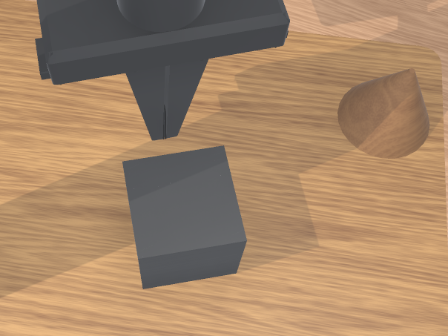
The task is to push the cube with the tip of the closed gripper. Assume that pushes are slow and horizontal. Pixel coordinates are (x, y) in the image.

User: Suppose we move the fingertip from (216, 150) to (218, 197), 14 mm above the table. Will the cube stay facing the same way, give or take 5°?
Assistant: No
